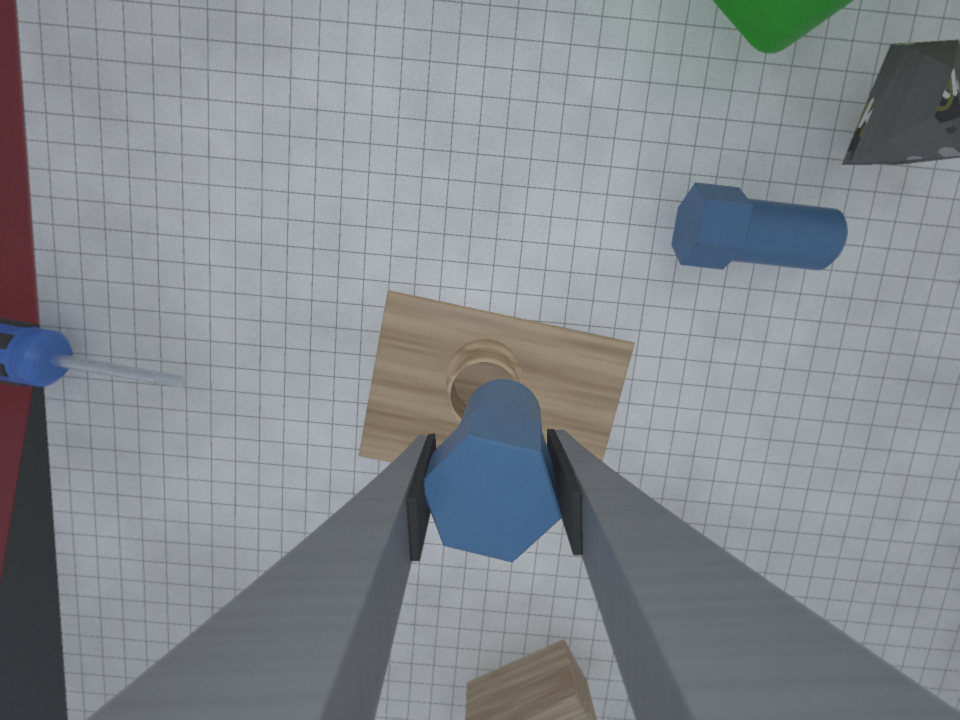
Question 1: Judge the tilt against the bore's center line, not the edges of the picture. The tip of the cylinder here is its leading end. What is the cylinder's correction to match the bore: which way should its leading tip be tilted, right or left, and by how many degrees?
Left, 5 degrees
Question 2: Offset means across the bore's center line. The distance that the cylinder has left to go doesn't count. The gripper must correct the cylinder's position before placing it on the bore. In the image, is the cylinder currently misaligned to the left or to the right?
To the right
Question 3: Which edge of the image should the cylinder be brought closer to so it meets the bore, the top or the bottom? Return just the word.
bottom
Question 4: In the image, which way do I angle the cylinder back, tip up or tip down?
Tip down
